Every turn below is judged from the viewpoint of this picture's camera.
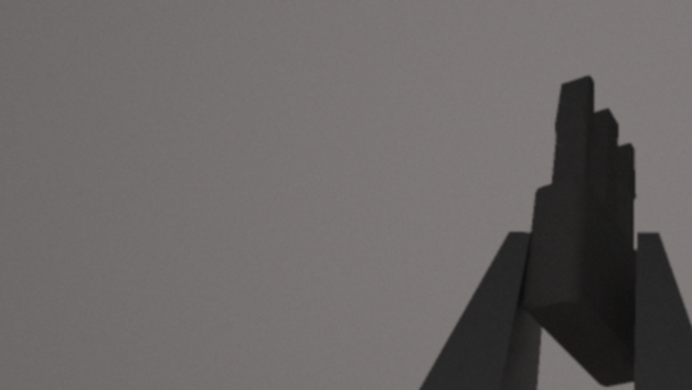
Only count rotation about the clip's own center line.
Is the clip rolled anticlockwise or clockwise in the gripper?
anticlockwise
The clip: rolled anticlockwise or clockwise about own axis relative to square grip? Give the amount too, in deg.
anticlockwise, 22°
